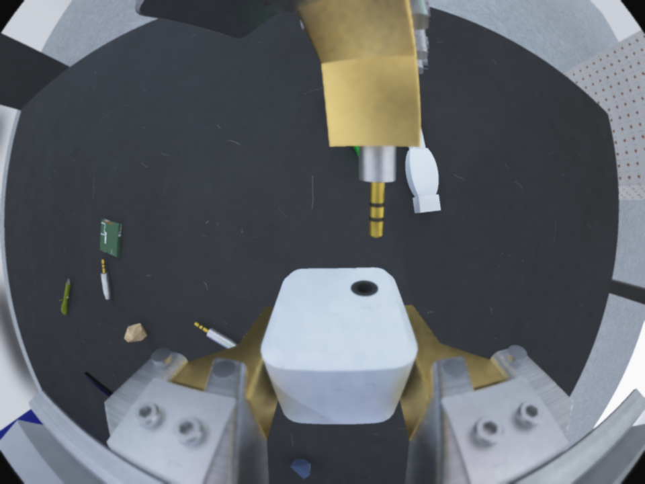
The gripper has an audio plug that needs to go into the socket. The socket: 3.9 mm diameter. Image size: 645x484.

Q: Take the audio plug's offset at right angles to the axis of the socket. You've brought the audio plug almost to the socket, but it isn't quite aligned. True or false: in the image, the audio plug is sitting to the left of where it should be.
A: False
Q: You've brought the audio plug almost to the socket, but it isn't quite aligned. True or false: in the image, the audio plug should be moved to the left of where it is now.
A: True
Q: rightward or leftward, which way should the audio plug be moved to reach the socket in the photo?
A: leftward
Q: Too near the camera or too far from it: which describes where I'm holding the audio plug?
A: Too far from it.
